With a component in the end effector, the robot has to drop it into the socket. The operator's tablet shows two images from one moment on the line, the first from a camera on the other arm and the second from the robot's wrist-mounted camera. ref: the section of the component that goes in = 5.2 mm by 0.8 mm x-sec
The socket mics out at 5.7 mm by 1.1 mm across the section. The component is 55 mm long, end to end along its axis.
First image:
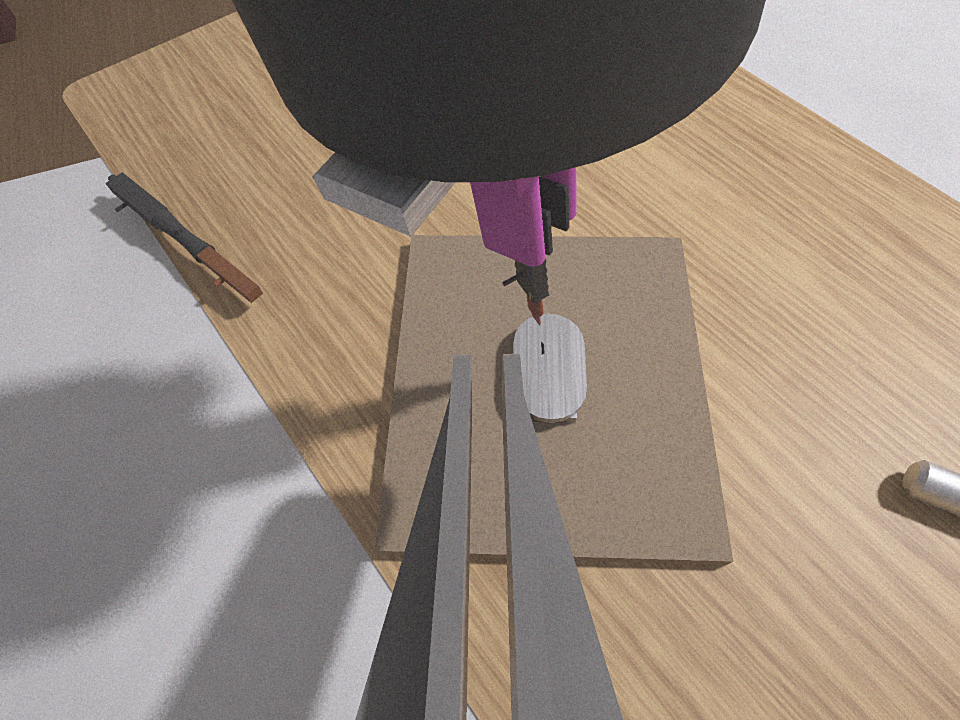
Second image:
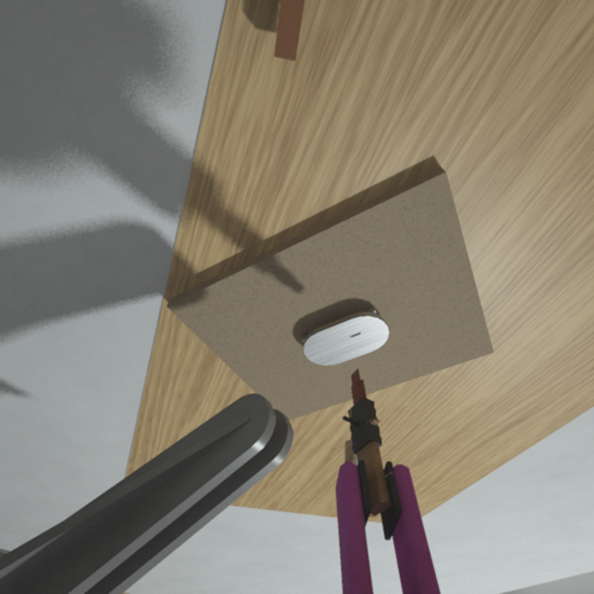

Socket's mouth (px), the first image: (542, 348)
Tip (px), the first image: (537, 320)
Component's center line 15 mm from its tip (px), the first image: (533, 293)
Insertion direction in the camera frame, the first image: [0.03, 0.48, 0.88]
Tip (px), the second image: (355, 371)
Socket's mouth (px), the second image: (355, 335)
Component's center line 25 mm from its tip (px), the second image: (363, 422)
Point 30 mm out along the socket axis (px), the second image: (367, 387)
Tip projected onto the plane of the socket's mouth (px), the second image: (347, 332)
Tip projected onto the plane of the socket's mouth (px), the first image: (533, 355)
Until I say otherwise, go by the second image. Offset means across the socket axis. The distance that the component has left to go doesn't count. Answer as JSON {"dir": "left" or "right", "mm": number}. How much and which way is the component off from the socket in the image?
{"dir": "left", "mm": 3.6}
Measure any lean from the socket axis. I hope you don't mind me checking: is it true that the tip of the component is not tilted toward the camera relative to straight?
Yes
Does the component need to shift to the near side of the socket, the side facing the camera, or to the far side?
far
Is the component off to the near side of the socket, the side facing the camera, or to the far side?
near
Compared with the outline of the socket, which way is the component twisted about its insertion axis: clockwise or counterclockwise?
It's twisted counterclockwise.
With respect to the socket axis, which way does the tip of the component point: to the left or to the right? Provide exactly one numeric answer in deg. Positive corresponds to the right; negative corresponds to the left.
2
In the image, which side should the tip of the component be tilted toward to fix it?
Left
